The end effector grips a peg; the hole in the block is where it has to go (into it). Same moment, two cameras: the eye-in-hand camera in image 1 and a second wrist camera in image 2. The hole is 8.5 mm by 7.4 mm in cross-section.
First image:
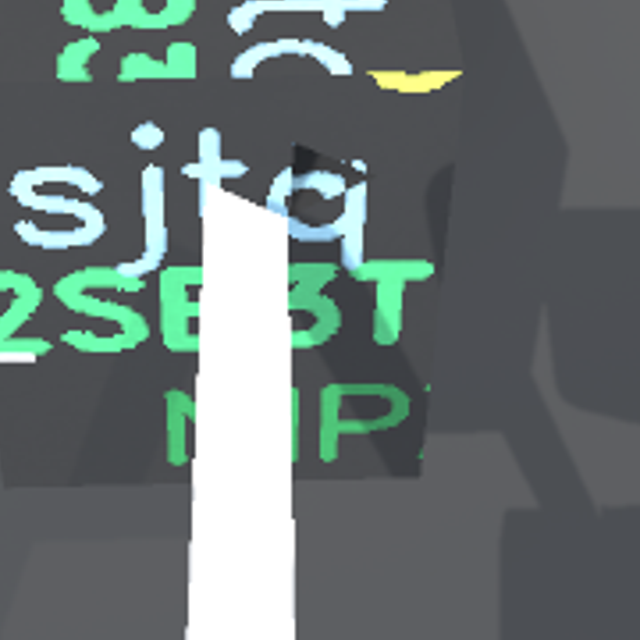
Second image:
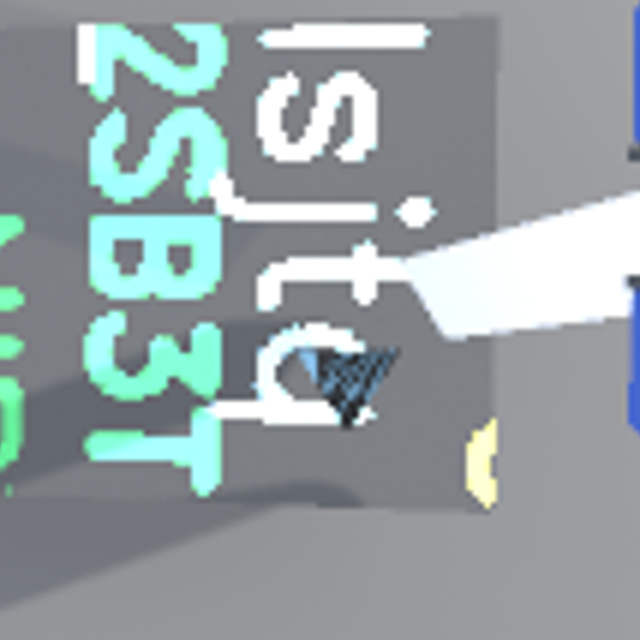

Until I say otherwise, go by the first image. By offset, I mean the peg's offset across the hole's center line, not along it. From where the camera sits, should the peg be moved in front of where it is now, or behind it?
behind

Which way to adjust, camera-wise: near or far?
Far.

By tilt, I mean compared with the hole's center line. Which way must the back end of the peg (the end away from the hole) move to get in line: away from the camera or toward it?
Away from the camera

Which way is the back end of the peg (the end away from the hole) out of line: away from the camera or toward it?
Toward it

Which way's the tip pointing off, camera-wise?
Away from the camera.

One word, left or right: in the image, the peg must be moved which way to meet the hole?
right

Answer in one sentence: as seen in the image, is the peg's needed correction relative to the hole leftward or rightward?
Its needed correction is rightward.

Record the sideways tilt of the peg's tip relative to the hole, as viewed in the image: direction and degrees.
Right, 2.1°

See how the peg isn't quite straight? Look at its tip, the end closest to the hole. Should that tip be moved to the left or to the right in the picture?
Left

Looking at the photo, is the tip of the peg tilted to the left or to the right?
To the right.
